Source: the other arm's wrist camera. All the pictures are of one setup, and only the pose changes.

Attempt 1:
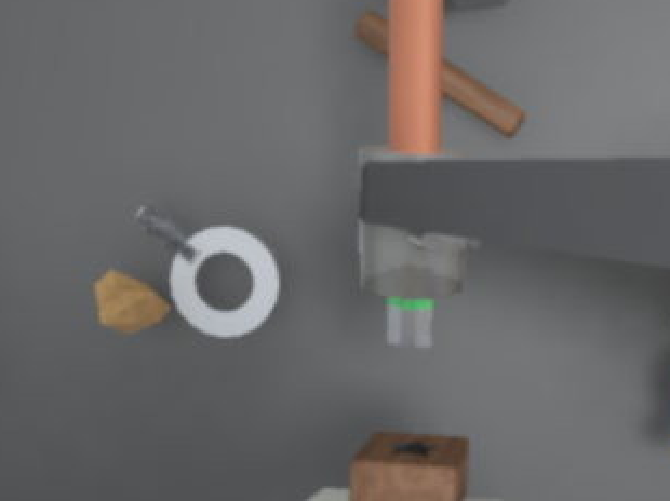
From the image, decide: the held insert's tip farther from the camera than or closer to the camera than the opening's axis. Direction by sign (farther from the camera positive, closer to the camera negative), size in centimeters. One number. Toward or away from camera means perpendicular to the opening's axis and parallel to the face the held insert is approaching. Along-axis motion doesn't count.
0.15
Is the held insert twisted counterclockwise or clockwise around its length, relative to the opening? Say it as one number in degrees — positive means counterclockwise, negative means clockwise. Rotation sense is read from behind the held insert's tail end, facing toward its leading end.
26
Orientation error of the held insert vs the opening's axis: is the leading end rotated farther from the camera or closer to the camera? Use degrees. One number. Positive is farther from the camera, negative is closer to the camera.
8
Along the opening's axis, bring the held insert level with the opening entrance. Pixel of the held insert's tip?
(407, 445)

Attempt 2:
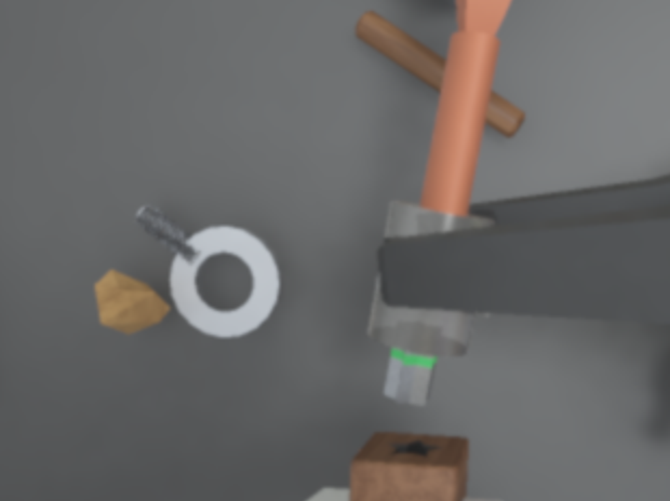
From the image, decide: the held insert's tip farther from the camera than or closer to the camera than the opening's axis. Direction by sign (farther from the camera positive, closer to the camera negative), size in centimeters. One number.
0.04
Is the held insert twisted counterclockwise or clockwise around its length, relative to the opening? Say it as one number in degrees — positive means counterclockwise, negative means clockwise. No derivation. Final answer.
19
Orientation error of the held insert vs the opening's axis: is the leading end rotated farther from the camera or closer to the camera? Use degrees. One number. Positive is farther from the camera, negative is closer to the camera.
2
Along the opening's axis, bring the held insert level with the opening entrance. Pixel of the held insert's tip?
(405, 447)

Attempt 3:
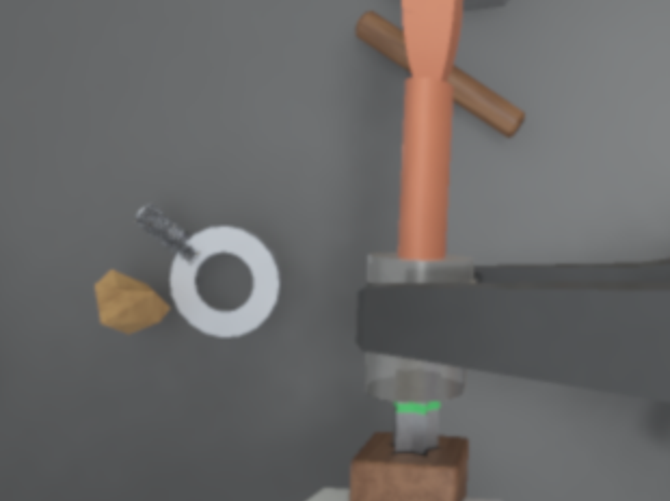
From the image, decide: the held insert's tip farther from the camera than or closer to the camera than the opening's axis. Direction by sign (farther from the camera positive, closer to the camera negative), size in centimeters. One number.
0.00
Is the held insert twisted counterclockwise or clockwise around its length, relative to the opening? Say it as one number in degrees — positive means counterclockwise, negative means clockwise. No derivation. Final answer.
0
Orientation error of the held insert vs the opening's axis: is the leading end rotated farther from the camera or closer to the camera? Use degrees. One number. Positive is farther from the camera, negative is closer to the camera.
0
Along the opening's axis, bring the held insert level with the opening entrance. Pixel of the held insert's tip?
(413, 448)

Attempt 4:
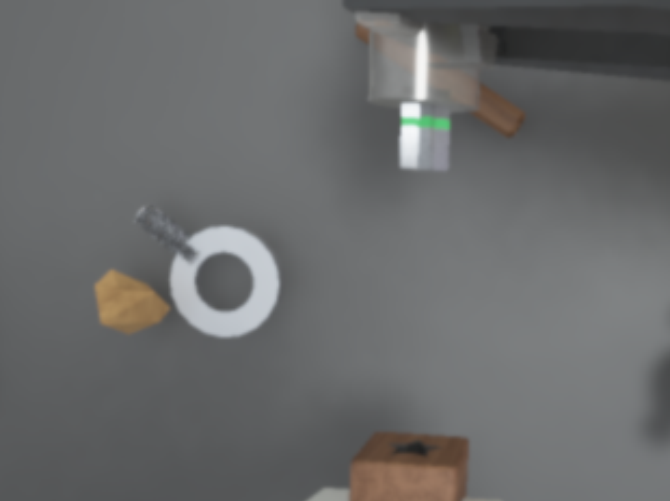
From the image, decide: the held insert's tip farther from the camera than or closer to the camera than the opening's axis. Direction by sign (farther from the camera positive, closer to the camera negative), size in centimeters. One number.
-0.29
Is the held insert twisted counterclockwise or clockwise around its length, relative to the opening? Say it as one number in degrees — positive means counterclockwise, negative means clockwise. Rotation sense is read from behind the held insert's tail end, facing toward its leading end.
-13
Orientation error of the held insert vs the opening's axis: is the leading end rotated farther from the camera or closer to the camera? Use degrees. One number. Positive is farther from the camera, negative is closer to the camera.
2
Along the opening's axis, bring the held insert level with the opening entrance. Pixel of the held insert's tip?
(409, 452)

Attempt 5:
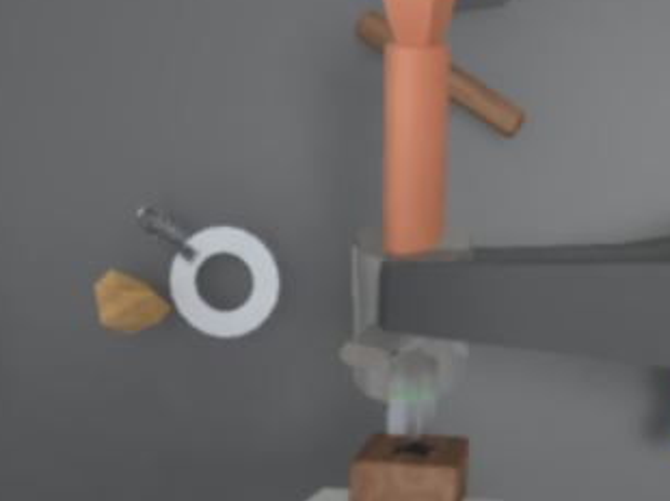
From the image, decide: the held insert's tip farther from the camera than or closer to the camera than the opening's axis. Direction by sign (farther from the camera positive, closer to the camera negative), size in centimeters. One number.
-0.48
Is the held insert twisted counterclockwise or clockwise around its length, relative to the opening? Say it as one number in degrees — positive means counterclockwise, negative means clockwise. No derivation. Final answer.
-11
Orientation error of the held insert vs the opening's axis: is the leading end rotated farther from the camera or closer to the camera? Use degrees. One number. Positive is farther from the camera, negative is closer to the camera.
15
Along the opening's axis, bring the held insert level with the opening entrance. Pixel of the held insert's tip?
(408, 455)

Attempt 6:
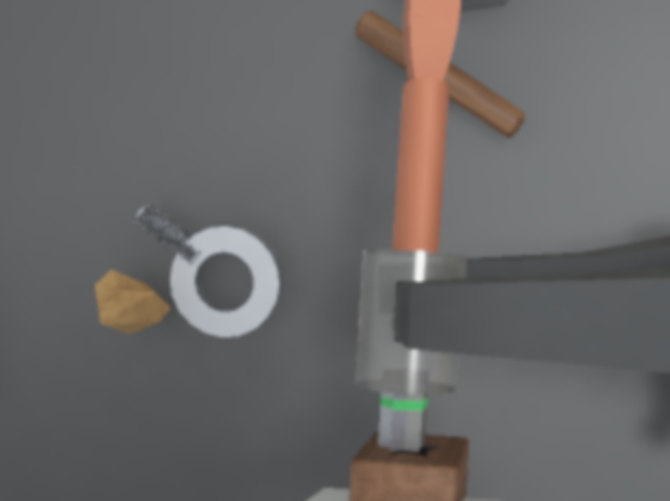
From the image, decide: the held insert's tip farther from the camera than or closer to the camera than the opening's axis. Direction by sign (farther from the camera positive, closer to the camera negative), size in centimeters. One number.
-0.18
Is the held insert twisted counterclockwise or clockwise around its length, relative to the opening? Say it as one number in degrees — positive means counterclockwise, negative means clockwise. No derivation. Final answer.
17
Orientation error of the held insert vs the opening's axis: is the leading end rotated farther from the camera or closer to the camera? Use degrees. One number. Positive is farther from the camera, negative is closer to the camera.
-6
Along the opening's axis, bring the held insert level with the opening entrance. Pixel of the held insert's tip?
(402, 450)

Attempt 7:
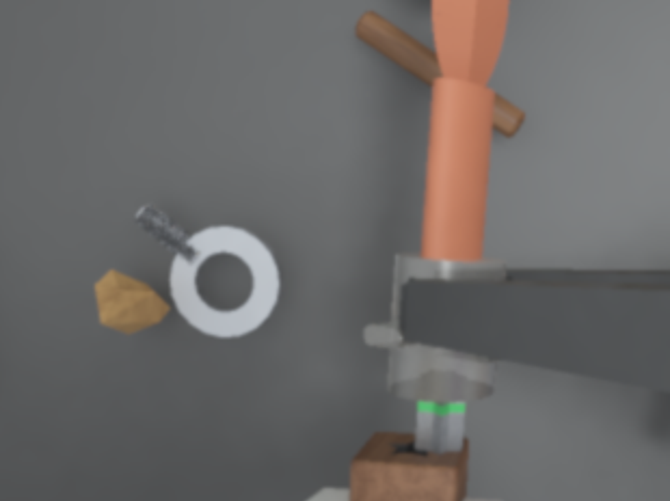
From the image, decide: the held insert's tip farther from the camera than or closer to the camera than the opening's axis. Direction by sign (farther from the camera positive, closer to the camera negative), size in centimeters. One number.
-0.07
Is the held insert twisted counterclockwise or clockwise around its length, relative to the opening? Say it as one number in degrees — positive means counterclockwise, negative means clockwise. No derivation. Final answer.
-25
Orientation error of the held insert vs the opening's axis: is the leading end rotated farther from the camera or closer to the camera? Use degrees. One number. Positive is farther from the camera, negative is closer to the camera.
0
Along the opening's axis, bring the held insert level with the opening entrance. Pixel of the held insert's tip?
(437, 449)
